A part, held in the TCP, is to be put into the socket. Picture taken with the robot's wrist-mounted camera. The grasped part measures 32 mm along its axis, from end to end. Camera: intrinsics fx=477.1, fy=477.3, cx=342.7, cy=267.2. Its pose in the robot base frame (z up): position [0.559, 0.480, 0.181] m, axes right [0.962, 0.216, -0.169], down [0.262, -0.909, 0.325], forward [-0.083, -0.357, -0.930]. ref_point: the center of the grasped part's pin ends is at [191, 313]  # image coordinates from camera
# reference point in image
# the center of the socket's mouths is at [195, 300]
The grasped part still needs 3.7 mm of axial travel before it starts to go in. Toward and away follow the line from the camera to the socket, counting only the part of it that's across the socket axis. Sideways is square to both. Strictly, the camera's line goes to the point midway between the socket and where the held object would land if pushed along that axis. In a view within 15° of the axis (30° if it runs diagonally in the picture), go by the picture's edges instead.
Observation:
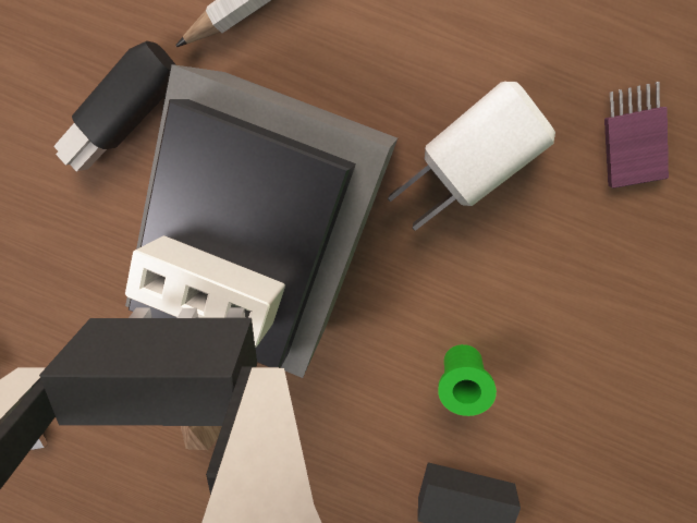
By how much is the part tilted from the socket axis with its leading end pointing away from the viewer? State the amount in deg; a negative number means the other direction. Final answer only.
1

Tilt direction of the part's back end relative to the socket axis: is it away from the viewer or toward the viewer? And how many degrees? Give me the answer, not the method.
1 degree toward

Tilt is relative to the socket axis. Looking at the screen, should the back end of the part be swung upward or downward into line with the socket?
upward

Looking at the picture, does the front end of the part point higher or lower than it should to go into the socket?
higher

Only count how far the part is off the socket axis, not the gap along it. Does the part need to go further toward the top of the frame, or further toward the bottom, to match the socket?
Further toward the top

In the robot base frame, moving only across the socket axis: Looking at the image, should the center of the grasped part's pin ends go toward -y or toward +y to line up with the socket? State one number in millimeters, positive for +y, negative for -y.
2

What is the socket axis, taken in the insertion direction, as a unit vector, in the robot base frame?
[0.00, 0.00, -1.00]

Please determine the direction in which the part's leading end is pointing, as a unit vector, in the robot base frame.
[-0.17, 0.10, -0.98]

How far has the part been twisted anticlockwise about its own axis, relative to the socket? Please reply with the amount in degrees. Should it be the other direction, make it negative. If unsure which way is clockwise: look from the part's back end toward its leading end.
20

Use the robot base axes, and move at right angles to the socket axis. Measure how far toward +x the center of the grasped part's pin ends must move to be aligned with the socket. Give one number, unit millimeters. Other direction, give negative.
-1

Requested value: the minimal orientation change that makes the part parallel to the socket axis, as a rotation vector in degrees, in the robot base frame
[-6, -10, 0]

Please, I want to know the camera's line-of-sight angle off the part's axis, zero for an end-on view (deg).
37

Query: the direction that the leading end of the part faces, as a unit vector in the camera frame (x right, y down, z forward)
[0.02, -0.46, 0.89]

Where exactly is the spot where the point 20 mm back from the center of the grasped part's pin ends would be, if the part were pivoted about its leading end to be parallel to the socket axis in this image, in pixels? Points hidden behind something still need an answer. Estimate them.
[147, 352]

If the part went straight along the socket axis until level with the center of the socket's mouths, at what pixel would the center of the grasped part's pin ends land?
[197, 308]
